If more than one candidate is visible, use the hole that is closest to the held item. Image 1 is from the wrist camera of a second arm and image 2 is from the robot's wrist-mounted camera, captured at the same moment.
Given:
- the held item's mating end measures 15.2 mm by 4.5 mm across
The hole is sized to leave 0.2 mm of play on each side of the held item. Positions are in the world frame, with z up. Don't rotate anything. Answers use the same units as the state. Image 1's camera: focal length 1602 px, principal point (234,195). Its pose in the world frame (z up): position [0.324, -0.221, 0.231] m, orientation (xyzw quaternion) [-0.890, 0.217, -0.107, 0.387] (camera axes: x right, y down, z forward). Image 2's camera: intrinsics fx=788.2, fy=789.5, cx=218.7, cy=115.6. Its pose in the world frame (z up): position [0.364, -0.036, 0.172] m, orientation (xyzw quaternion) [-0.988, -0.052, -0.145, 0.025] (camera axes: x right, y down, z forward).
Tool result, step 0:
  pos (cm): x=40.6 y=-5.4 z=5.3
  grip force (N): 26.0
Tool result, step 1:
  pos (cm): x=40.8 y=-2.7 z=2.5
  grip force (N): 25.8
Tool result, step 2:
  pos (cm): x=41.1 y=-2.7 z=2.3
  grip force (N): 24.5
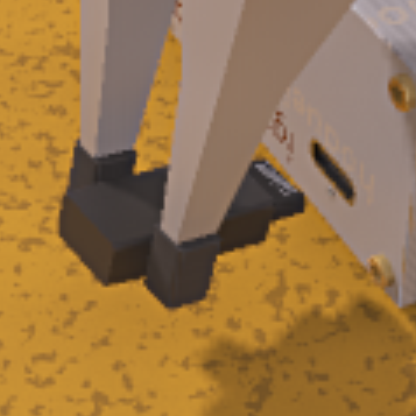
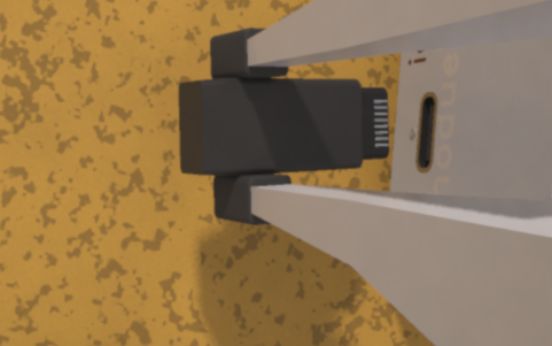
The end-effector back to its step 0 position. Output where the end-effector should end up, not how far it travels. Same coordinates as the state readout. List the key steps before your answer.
Now at x=41.1 y=-2.7 z=2.3
Move by x=-0.5 y=-2.7 z=3.0
x: 41.1 - 0.5 = 40.6
y: -2.7 - 2.7 = -5.4
z: 2.3 + 3.0 = 5.3
Final answer: x=40.6 y=-5.4 z=5.3
